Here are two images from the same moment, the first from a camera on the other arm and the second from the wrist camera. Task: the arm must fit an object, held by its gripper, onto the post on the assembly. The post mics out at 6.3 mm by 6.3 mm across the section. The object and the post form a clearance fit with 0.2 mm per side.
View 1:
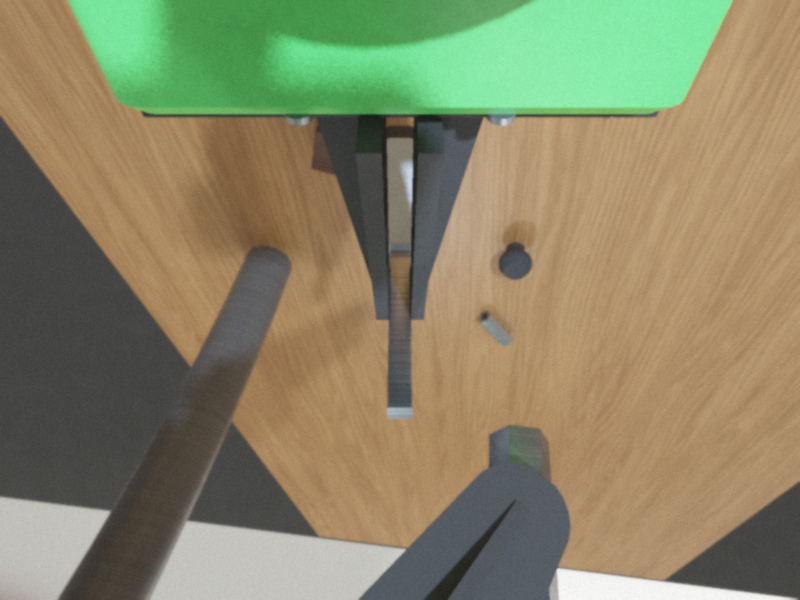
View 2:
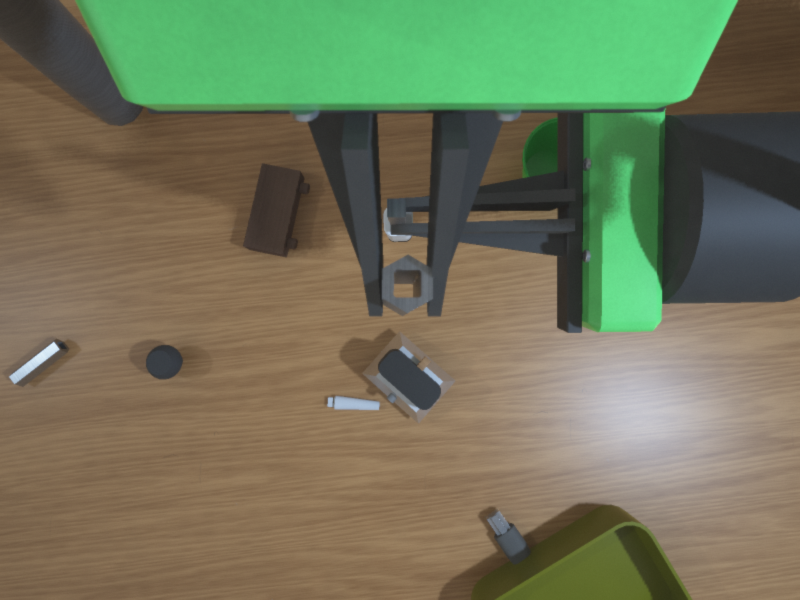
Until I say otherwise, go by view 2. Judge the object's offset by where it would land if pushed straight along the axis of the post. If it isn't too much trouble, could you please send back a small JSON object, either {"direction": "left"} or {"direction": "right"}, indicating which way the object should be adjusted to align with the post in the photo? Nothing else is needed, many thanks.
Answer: {"direction": "left"}
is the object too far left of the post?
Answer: no
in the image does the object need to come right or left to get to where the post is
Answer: left
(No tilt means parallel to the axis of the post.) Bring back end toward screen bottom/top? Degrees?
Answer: Toward screen bottom, 7°
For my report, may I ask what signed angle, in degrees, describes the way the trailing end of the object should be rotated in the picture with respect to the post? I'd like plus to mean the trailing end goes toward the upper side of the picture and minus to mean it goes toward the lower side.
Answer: -7°
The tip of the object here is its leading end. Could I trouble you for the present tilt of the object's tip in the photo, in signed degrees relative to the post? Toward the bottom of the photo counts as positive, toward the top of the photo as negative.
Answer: +7°
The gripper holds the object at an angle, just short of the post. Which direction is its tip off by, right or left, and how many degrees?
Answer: Left, 2 degrees
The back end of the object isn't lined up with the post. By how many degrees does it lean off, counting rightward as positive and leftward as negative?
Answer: +2°
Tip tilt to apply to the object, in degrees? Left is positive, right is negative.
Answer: -2°
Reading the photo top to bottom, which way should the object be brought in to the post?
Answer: Toward the top
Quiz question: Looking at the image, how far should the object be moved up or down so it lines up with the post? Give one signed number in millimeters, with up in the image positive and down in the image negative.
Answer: +28.7 mm
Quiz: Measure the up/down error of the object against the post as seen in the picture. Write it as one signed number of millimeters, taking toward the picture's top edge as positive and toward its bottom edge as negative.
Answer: -28.7 mm
